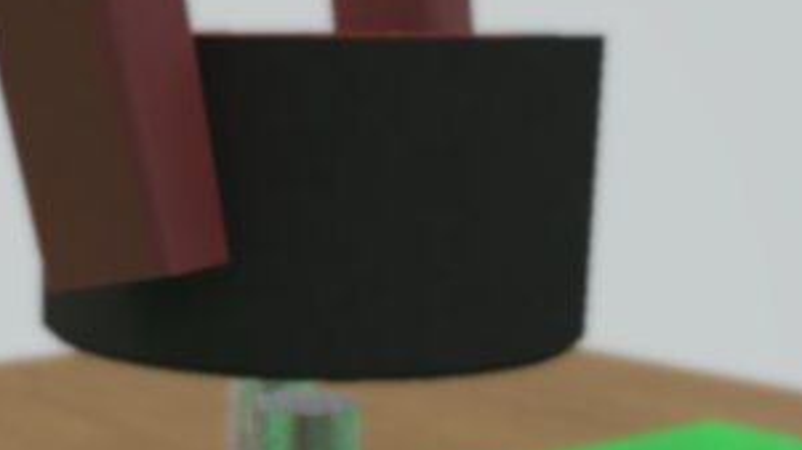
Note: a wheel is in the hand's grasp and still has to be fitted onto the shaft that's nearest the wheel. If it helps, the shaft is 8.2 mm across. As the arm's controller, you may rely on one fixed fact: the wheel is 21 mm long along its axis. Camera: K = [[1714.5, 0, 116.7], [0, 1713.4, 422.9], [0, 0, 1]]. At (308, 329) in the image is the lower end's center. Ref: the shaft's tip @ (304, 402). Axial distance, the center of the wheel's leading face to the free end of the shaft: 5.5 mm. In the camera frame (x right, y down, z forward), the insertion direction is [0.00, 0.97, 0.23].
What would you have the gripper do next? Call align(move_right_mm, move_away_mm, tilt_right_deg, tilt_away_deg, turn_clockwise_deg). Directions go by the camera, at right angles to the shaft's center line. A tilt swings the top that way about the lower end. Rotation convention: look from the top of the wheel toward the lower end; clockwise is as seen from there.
align(-0.2, 0.2, 0, 0, 0)
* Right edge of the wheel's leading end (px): (581, 336)
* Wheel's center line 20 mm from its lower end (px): (317, 51)
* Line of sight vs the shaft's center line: 78°
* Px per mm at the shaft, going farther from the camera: 2.9
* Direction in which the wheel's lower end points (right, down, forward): [0.00, 0.97, 0.23]
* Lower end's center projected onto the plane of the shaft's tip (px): (306, 403)
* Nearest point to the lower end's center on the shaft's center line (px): (306, 329)
